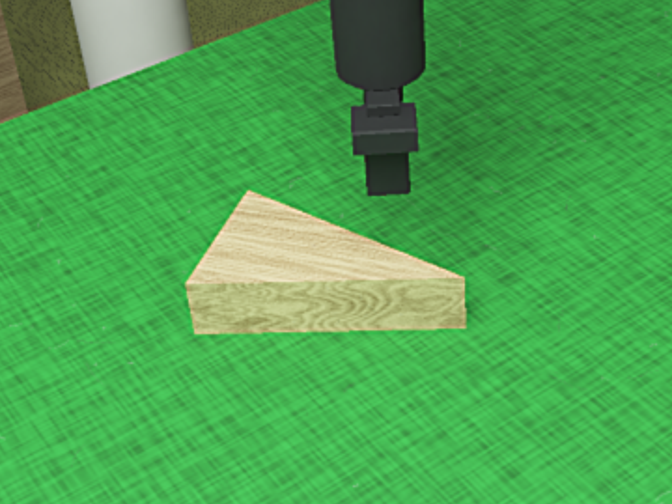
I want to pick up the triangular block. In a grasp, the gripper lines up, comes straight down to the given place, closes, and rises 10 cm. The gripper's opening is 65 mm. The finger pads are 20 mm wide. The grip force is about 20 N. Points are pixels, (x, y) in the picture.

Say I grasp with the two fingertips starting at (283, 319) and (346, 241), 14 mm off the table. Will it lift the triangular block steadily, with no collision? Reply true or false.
true
